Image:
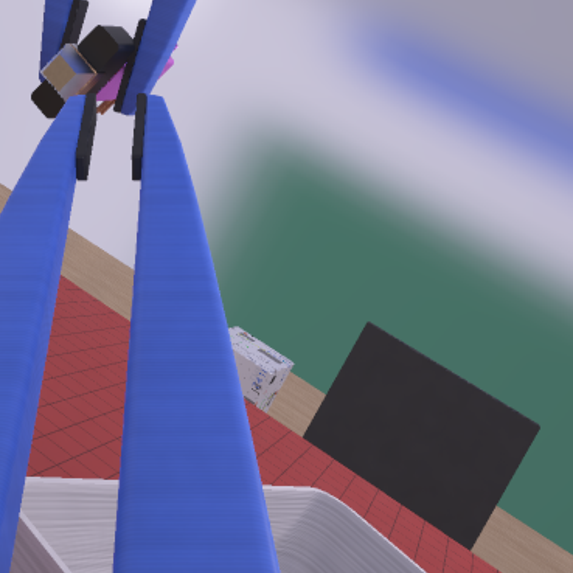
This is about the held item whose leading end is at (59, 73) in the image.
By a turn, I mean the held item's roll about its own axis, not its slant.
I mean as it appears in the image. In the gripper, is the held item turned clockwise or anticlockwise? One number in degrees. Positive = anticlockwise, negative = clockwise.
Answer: -30
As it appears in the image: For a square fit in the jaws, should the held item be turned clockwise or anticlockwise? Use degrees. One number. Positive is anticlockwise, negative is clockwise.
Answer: 30
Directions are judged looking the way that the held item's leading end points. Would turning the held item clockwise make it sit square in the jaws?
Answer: Yes
